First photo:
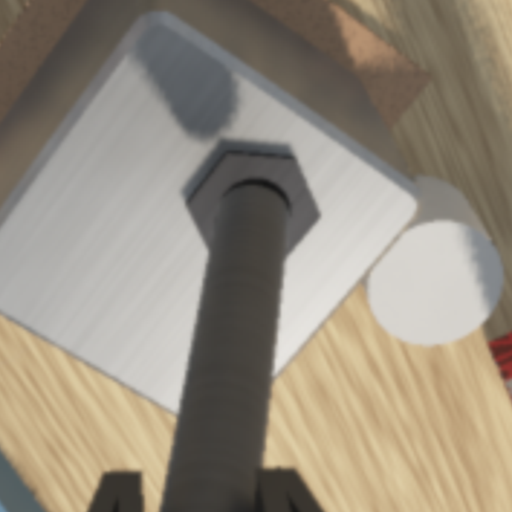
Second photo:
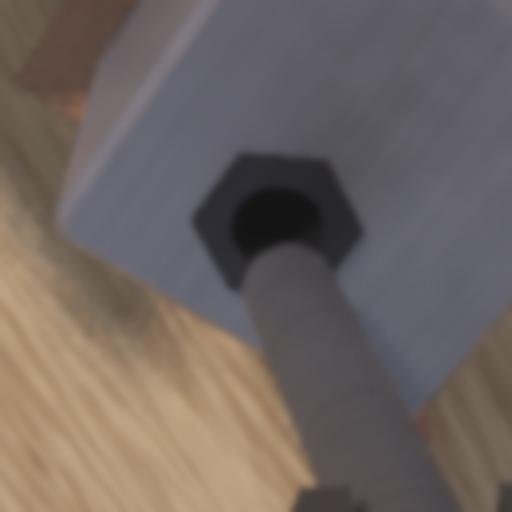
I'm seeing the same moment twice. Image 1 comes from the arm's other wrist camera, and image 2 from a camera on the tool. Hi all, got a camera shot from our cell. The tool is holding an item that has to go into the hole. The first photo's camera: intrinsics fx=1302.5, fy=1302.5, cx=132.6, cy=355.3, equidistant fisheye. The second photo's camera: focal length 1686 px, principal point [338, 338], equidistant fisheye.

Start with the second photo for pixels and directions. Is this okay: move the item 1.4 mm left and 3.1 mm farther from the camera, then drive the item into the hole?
No. That move goes the wrong way. Tilt the item's rear end 10° left and 8° farther from the camera, pivoting on its tip. Shift the item 1.4 mm left and 3.1 mm closer to the camera. Then push it straight in.
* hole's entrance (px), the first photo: [254, 211]
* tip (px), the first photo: [252, 217]
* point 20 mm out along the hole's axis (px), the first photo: [269, 273]
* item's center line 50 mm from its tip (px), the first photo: [217, 458]
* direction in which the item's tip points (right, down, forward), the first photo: [0.15, -0.62, 0.77]
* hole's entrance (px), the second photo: [277, 228]
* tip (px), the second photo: [288, 288]
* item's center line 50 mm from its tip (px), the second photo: [384, 492]
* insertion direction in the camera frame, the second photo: [-0.02, -0.51, 0.86]
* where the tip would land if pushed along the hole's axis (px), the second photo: [288, 252]
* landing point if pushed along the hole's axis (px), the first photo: [246, 192]
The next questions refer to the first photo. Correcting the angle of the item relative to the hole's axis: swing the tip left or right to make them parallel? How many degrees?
left, 12°
